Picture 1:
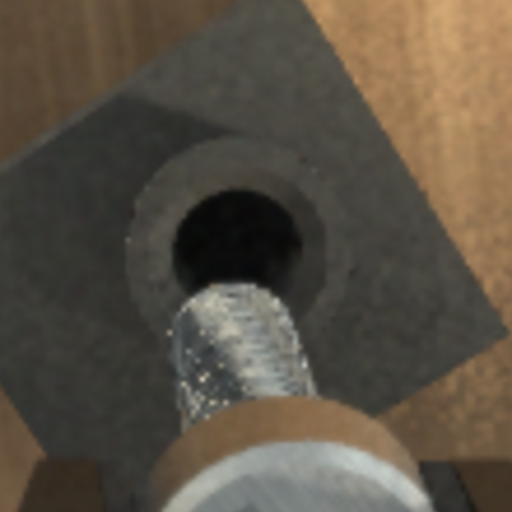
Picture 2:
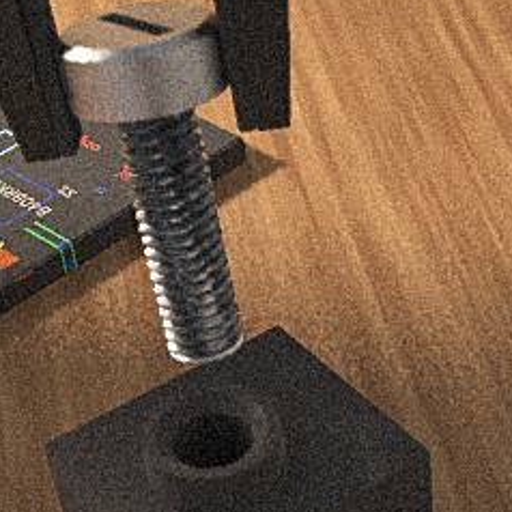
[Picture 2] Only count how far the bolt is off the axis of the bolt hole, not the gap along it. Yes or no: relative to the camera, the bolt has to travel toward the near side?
Yes
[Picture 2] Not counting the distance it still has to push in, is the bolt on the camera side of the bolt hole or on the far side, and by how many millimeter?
On the far side, 5 mm.
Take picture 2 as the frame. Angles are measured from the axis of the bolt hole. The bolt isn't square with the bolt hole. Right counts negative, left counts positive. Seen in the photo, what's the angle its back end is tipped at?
3°
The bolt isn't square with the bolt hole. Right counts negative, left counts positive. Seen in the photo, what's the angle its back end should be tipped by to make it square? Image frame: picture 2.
-3°
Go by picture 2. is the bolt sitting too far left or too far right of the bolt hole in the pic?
too far right
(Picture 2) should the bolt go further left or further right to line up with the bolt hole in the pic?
further left
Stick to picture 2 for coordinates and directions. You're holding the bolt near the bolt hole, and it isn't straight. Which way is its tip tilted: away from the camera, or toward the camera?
toward
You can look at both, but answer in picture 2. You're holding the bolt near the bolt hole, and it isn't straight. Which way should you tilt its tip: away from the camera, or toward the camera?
away
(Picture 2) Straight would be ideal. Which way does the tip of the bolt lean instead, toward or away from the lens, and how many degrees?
Toward the lens, 13°
